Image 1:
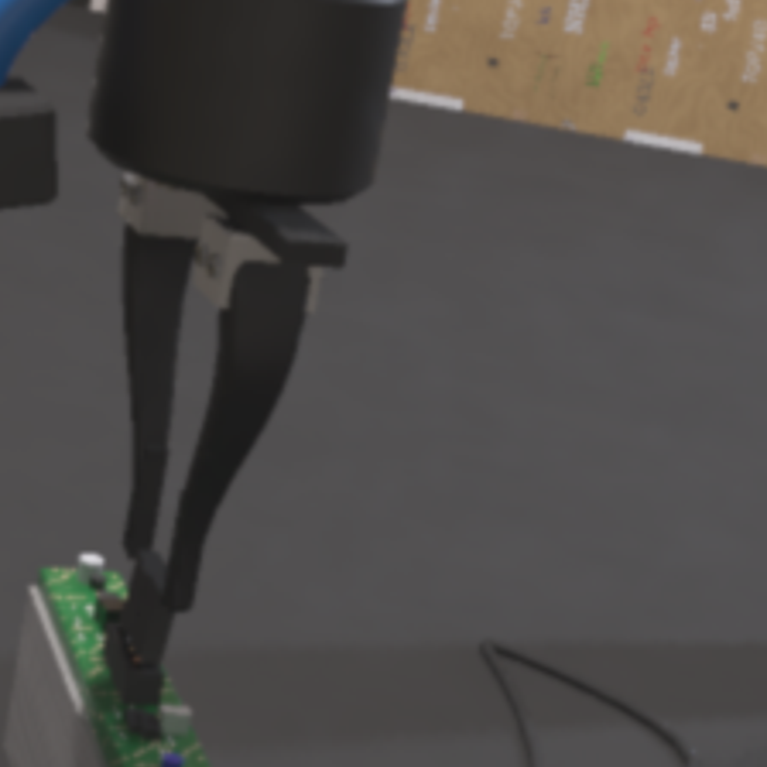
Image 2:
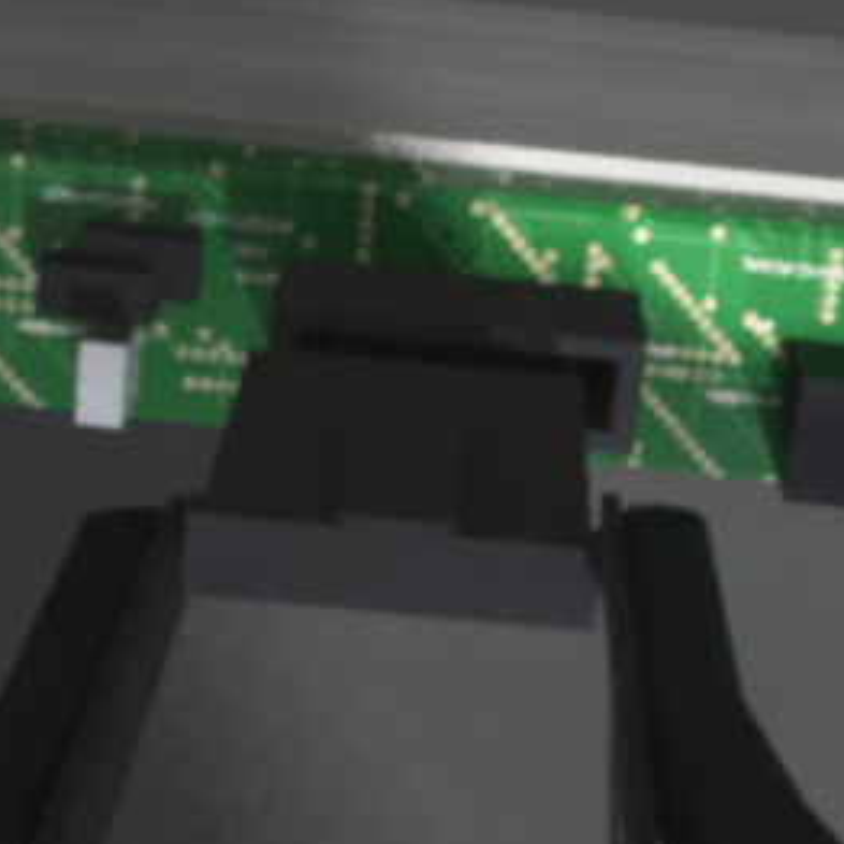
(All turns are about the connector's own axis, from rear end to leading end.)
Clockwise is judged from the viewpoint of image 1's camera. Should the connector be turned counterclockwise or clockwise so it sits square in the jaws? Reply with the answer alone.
Counterclockwise
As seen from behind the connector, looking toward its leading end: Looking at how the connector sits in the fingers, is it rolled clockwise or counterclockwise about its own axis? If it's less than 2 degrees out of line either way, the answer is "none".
Clockwise
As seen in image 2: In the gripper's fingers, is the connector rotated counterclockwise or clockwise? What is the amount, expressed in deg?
6 degrees clockwise
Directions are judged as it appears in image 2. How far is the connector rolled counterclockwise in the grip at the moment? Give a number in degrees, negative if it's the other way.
-6
